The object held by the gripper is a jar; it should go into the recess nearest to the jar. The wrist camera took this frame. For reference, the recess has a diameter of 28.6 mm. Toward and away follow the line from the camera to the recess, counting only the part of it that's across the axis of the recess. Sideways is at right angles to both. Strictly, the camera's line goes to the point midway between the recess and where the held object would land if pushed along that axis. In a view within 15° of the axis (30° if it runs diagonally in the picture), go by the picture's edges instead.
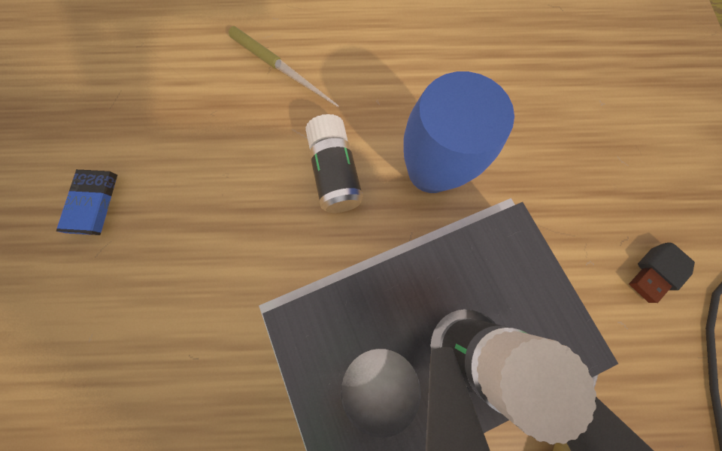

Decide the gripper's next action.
It's lined up and straight, so slide it straight in.
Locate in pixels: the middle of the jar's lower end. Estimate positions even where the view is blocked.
[466, 347]
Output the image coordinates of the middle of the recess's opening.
[469, 349]
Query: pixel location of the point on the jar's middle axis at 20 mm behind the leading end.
[491, 360]
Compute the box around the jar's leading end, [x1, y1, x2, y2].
[443, 323, 489, 373]
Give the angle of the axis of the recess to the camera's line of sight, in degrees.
22
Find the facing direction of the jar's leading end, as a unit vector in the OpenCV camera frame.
[-0.01, 0.24, 0.97]
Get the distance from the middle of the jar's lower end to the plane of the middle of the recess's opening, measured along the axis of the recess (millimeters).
0.2
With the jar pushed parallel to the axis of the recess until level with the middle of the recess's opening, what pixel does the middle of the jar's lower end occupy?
[466, 347]
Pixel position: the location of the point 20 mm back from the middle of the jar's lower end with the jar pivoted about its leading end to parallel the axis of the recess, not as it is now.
[491, 360]
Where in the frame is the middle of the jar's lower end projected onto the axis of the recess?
[469, 349]
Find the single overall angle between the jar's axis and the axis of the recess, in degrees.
0
